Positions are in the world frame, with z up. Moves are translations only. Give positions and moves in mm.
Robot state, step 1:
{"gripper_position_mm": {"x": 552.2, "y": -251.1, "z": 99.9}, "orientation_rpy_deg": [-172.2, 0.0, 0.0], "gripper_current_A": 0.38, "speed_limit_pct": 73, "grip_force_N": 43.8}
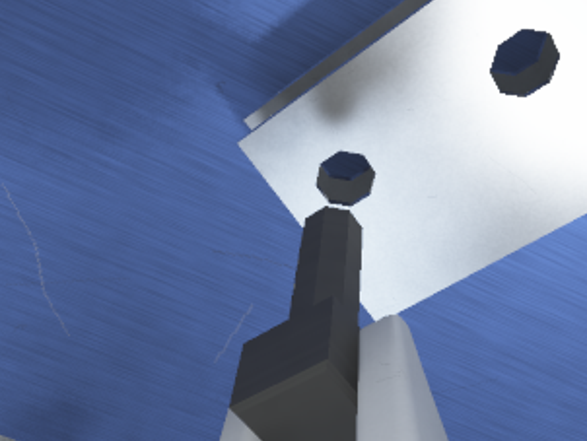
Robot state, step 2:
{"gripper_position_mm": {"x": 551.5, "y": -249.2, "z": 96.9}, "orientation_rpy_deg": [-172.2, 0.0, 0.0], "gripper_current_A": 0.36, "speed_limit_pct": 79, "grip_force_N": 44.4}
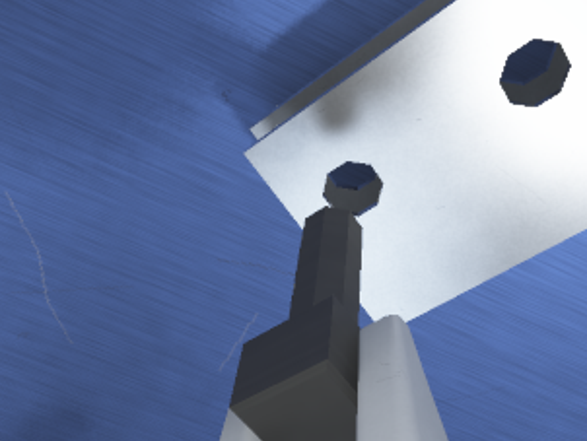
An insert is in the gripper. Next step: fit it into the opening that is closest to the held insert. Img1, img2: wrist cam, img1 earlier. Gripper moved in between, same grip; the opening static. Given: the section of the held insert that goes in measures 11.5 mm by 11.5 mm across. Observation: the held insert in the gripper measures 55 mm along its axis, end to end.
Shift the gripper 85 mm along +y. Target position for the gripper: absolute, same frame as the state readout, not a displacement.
{"x": 551.5, "y": -164.2, "z": 96.9}
